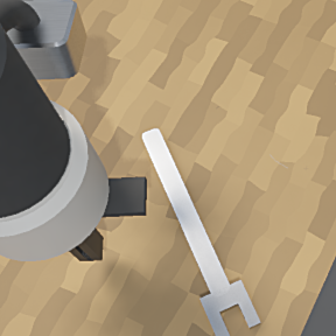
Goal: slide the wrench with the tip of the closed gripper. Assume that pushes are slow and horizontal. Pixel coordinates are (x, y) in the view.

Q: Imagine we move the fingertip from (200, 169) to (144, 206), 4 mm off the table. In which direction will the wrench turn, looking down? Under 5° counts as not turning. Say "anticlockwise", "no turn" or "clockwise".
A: anticlockwise
